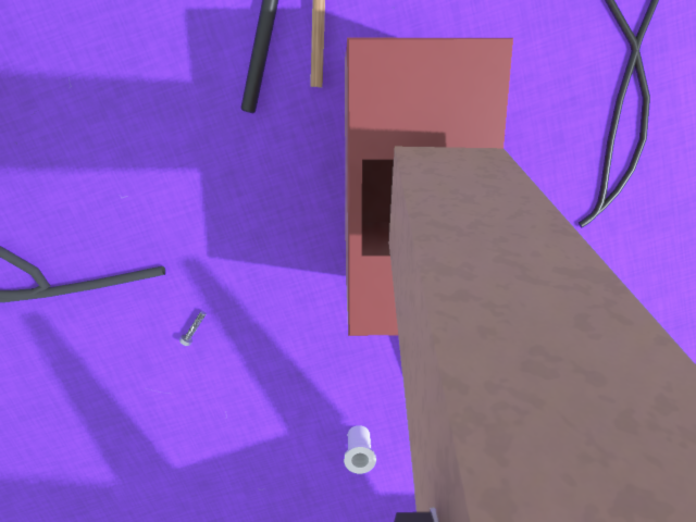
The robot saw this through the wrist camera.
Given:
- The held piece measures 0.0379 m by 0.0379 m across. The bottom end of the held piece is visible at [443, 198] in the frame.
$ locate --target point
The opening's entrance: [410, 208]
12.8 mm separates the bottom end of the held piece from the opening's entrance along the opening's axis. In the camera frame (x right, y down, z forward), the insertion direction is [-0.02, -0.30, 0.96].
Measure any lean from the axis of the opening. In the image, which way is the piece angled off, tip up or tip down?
Tip up
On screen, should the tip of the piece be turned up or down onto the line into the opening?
down
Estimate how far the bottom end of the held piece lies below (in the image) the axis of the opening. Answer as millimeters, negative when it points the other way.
-6
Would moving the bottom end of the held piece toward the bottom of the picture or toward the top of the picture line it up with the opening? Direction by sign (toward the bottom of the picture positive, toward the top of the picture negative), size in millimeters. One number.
6
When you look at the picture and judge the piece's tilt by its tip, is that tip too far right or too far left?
The tip is too far right.
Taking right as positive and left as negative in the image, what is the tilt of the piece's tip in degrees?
2.6°
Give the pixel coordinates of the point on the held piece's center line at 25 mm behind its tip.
[454, 227]
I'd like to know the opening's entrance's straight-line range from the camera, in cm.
19.3 cm
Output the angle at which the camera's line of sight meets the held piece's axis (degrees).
23.8
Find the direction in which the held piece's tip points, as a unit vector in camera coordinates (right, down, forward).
[0.03, -0.49, 0.87]
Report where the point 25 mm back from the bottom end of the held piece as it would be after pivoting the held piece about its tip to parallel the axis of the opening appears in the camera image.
[459, 211]
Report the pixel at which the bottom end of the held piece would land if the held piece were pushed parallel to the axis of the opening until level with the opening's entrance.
[436, 192]
